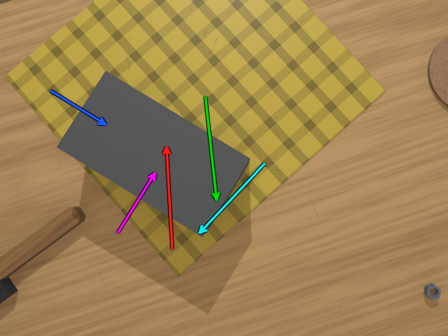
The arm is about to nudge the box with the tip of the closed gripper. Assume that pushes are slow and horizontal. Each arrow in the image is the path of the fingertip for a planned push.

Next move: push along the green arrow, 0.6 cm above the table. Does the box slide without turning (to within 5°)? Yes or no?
No
